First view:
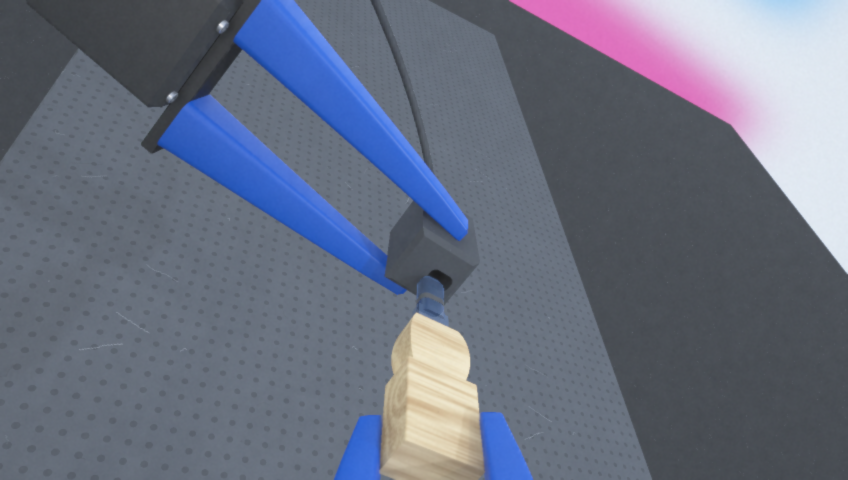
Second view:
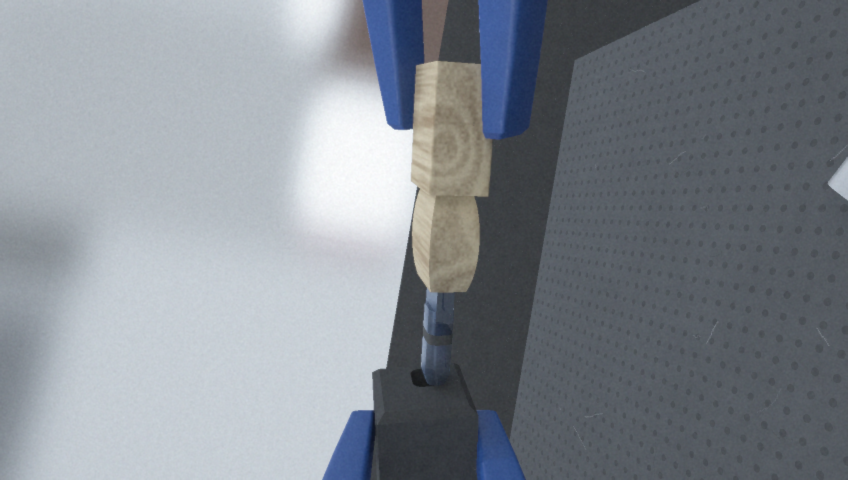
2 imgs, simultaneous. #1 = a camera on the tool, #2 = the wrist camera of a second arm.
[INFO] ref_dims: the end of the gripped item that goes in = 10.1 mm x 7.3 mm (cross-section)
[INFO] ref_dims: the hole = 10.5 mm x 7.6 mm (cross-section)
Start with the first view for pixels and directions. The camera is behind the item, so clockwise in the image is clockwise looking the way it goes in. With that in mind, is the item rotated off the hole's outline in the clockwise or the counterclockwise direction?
It's rotated off in the counterclockwise direction.
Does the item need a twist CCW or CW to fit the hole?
It needs a 4° twist CW.
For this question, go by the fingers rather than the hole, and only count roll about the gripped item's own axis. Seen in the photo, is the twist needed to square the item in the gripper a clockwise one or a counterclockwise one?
It's a counterclockwise twist.
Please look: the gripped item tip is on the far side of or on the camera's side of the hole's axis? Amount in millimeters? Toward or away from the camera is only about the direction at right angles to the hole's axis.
Far side, 0.6 mm
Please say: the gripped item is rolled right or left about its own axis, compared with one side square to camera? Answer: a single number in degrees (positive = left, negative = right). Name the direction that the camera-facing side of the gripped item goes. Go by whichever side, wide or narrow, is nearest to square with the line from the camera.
-31
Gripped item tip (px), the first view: [430, 282]
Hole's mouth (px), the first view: [439, 280]
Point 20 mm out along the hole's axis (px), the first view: [440, 307]
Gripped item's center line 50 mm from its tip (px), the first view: [430, 371]
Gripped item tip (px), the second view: [434, 379]
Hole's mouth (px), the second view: [424, 377]
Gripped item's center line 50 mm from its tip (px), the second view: [445, 212]
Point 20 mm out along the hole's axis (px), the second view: [423, 315]
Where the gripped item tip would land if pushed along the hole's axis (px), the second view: [434, 381]
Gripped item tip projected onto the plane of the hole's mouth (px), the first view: [430, 281]
